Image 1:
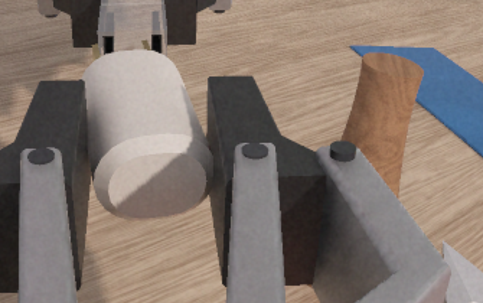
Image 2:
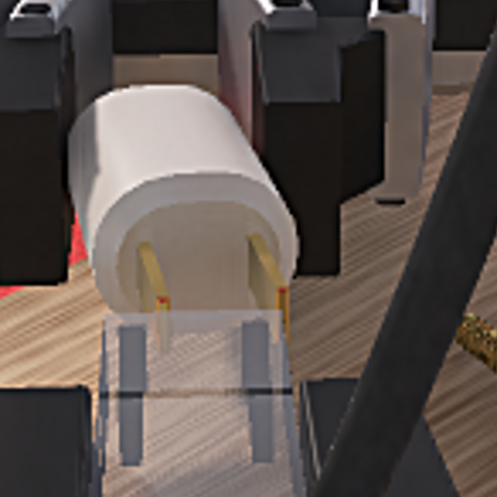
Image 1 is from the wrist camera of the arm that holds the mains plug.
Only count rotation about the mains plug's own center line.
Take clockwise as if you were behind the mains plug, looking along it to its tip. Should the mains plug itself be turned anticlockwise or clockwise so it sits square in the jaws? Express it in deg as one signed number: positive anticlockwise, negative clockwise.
0
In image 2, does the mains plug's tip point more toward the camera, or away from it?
toward
